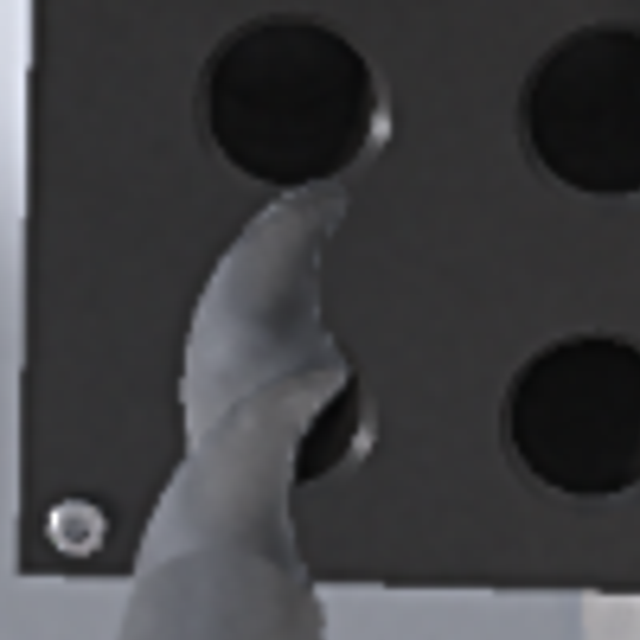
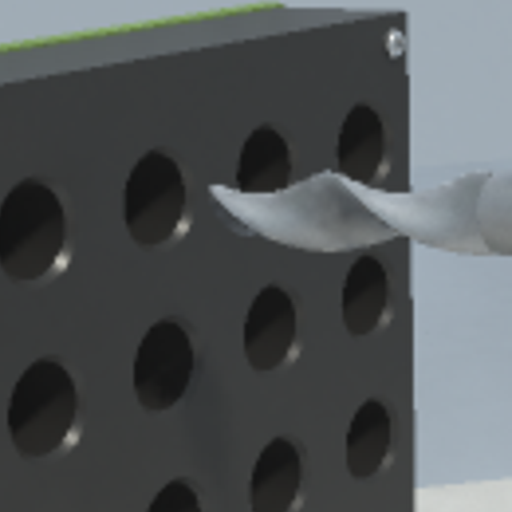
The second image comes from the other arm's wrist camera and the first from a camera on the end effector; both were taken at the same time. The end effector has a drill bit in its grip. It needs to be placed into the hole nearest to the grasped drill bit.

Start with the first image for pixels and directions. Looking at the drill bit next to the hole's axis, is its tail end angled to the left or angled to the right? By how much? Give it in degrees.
7° left
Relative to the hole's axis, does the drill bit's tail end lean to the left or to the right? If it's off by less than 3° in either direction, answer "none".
Left
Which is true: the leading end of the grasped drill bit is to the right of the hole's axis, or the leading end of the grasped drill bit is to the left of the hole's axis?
Left
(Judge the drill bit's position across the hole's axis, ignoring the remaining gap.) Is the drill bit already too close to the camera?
No
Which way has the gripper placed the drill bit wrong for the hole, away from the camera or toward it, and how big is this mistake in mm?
Away from the camera, 4.3 mm.
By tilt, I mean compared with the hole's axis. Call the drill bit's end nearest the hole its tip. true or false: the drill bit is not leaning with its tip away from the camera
true
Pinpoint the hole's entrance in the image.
[292, 108]
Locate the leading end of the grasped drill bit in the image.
[289, 229]
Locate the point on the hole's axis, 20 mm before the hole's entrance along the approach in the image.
[302, 179]
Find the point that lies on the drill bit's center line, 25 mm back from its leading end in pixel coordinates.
[264, 384]
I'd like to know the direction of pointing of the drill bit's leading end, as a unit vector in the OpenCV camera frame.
[0.11, -0.26, 0.96]
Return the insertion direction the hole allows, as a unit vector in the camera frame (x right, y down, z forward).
[0.00, -0.16, 0.99]
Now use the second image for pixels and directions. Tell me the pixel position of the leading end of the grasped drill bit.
[231, 210]
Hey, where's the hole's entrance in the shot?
[160, 200]
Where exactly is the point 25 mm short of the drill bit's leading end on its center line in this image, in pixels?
[347, 211]
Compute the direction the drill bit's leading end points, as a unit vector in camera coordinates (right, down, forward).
[-0.67, -0.06, 0.74]
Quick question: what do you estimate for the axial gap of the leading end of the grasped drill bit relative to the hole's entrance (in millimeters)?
19.2
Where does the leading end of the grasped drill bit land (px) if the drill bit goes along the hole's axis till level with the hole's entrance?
[141, 199]
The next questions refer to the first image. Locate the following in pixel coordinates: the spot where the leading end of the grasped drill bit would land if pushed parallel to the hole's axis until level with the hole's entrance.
[280, 156]
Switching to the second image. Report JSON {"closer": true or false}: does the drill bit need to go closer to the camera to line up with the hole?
{"closer": false}
